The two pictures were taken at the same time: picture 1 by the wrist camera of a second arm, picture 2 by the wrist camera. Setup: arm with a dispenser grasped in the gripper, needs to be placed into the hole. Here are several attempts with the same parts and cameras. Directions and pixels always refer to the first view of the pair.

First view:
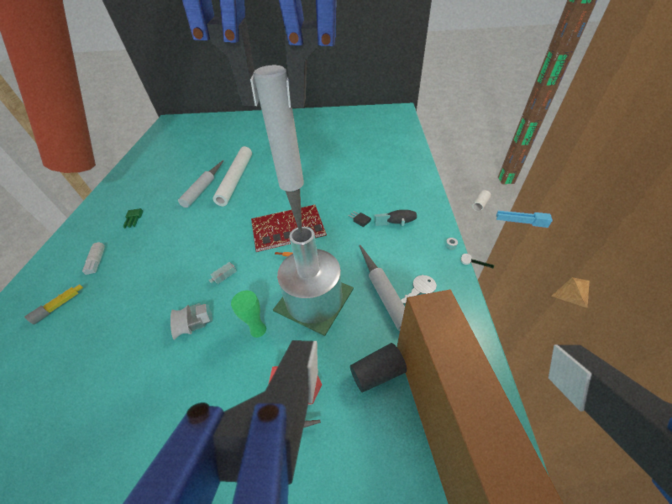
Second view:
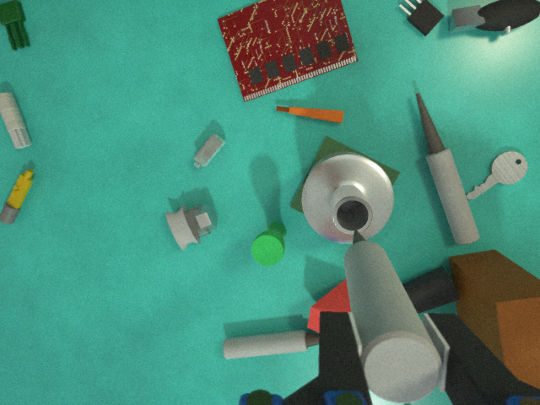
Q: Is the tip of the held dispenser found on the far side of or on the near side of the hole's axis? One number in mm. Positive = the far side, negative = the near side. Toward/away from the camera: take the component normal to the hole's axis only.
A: -6.9
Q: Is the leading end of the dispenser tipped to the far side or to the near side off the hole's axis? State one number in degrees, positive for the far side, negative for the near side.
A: 0
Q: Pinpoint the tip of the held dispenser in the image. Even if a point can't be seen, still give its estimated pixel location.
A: (300, 231)
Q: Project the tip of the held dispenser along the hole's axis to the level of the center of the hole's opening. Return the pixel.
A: (302, 240)
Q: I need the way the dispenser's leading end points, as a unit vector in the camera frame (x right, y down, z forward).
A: [0.06, 0.67, 0.74]

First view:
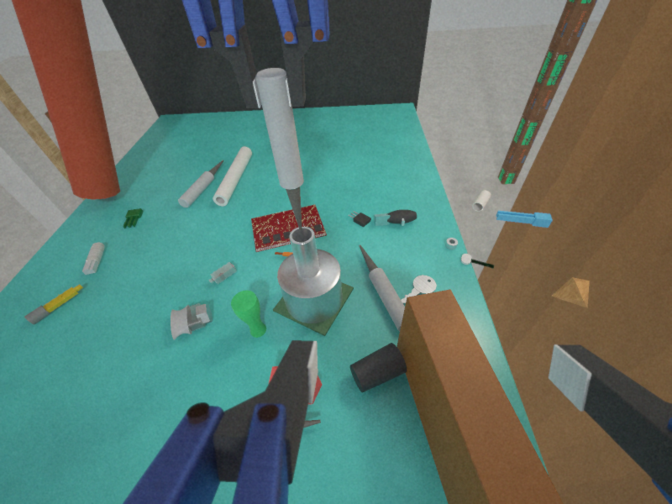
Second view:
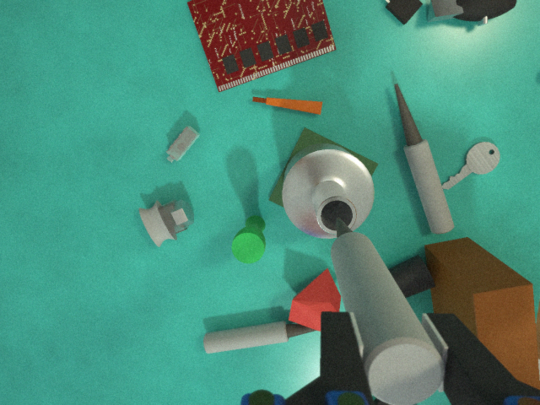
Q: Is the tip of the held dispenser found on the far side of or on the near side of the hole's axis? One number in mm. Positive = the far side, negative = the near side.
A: 0.0
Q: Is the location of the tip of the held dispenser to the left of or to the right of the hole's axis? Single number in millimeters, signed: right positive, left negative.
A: 0.0
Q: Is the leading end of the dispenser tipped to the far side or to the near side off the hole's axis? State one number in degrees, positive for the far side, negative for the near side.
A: 0
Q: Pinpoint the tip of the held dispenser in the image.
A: (300, 228)
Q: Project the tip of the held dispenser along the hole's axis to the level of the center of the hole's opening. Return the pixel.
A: (301, 235)
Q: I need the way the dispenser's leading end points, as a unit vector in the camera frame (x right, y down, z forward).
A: [0.05, 0.67, 0.74]

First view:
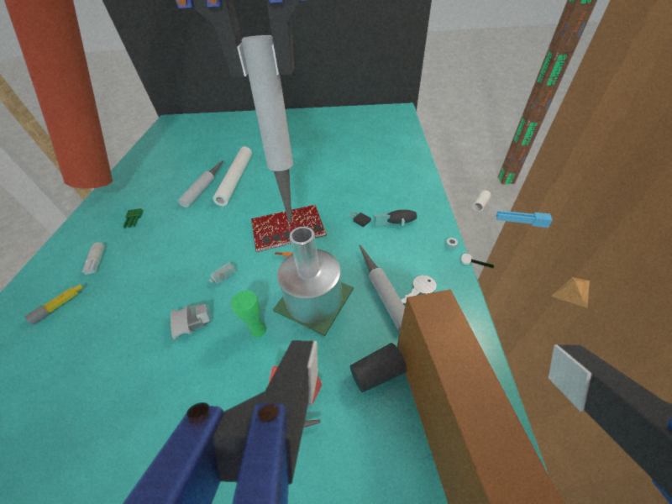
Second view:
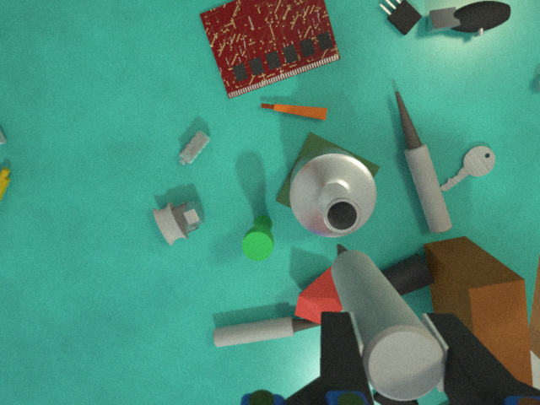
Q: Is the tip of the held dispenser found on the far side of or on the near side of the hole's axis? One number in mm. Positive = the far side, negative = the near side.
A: -8.4
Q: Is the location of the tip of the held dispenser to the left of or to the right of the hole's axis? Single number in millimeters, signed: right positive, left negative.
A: -6.9
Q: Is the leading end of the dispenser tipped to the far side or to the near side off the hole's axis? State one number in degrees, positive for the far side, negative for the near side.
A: -8
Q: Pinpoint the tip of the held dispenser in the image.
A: (290, 222)
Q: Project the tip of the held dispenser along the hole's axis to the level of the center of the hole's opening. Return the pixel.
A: (295, 243)
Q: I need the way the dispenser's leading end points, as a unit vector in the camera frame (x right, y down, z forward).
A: [0.05, 0.77, 0.64]

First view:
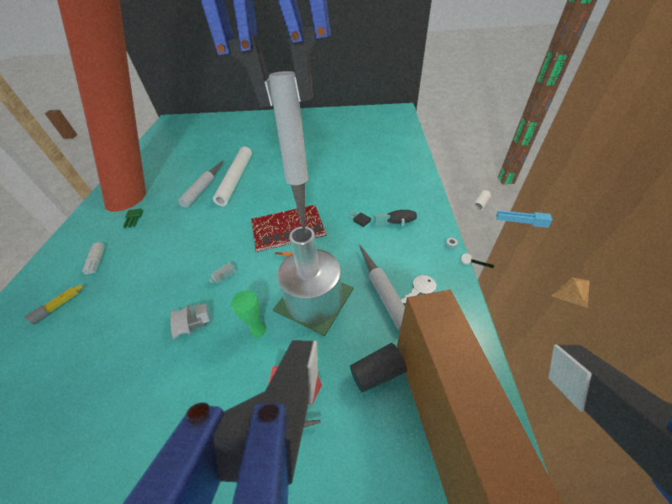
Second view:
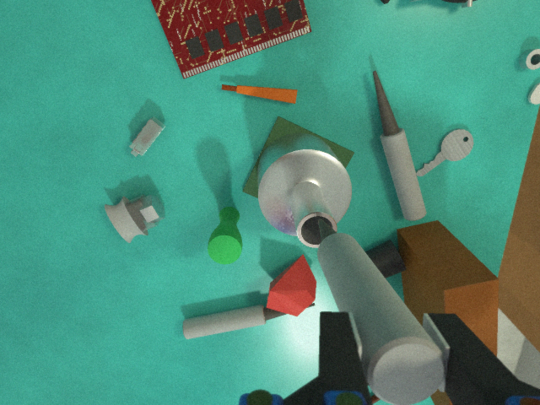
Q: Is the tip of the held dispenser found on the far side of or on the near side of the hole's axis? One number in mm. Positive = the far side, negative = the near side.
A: 5.5
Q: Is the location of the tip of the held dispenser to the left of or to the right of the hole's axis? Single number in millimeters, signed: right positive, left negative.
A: 2.7
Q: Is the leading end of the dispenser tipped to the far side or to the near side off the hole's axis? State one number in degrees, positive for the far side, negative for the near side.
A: -10
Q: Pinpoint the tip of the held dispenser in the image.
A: (304, 229)
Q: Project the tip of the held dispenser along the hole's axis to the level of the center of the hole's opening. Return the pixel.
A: (304, 230)
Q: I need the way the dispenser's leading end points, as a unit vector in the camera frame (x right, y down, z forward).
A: [0.05, 0.79, 0.61]

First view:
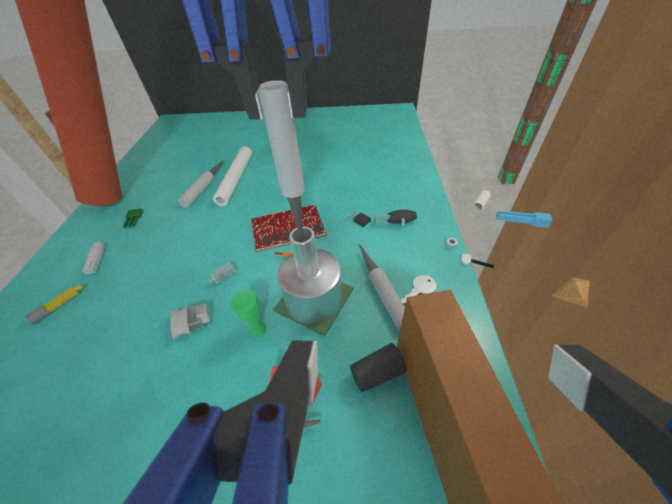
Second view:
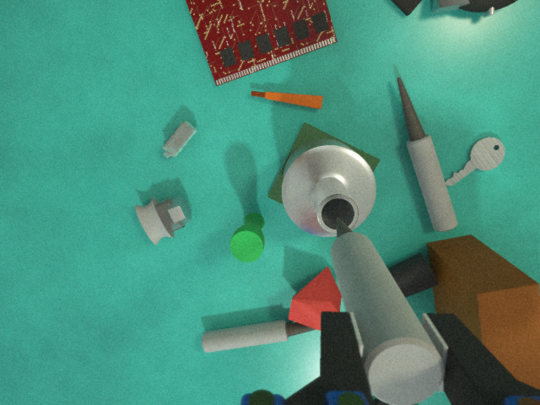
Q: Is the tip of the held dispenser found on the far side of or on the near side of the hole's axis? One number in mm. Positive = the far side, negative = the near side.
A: -2.6
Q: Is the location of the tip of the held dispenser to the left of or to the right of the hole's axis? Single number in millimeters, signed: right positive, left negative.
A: -0.4
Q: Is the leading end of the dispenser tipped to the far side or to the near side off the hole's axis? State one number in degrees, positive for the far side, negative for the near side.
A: -1
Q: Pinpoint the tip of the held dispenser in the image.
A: (301, 236)
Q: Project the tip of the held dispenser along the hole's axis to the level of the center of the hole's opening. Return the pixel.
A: (301, 237)
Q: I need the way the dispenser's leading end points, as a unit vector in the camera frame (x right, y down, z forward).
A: [0.05, 0.68, 0.73]

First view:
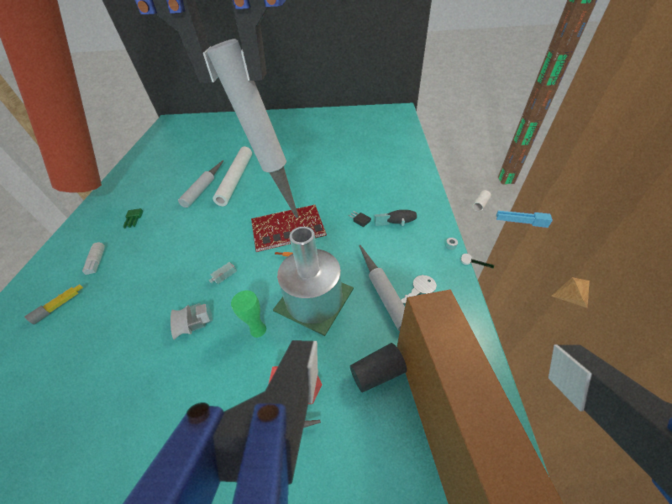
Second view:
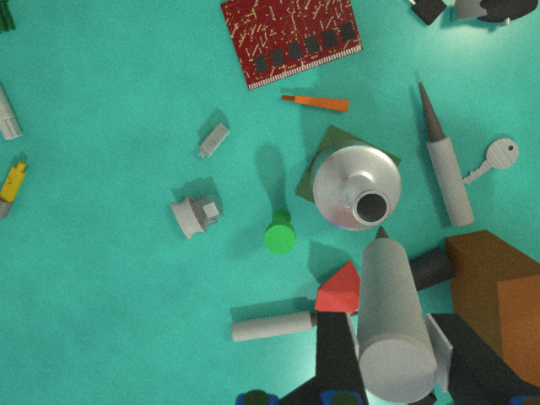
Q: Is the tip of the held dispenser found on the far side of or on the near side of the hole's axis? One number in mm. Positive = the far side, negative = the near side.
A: -4.2
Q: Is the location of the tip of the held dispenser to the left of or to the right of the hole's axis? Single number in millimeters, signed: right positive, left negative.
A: -0.9
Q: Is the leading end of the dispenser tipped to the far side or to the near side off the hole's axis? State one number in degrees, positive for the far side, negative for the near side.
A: -6
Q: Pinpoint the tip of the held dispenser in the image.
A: (297, 217)
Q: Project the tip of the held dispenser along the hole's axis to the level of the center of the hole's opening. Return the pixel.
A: (301, 238)
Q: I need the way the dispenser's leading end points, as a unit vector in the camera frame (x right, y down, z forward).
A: [0.25, 0.69, 0.68]
